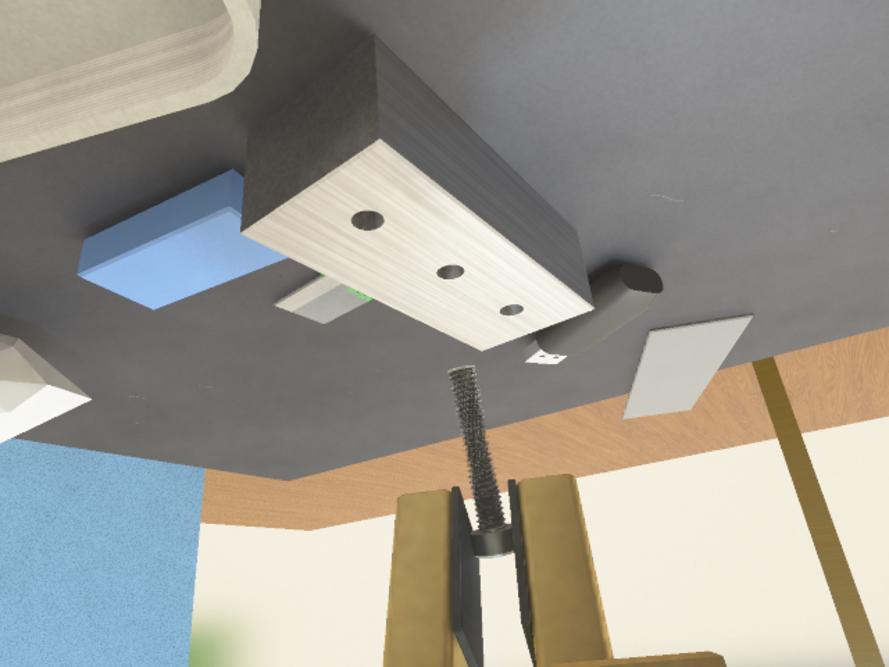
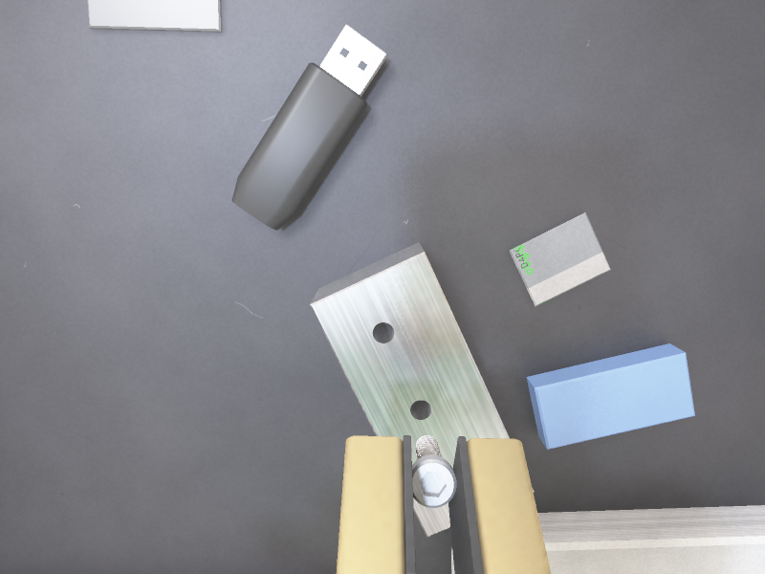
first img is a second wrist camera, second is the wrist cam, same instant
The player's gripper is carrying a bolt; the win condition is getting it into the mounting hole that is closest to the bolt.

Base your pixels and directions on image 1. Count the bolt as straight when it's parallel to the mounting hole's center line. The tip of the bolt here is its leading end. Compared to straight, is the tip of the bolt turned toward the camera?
Yes
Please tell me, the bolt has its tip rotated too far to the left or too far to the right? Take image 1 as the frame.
Too far to the left.
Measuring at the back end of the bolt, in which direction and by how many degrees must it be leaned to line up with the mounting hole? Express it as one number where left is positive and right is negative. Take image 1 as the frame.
+5°
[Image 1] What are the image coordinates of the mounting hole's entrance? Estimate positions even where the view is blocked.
[450, 272]
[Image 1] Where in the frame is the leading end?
[460, 368]
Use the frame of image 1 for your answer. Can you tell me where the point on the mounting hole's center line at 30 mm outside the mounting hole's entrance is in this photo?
[467, 428]
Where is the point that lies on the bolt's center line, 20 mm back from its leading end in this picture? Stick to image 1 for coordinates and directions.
[484, 486]
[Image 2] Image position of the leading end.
[426, 446]
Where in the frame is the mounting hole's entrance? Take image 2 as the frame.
[420, 410]
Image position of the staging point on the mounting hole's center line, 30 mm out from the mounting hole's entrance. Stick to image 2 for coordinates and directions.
[431, 471]
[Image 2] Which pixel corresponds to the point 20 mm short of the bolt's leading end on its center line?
[430, 468]
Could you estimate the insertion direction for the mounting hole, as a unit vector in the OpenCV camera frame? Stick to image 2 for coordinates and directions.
[0.00, -0.20, 0.98]
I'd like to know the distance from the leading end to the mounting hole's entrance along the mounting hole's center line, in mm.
19
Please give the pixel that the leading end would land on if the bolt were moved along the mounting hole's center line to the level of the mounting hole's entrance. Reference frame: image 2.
[420, 410]
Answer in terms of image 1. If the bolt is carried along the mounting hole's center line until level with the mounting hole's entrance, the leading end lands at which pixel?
[450, 271]
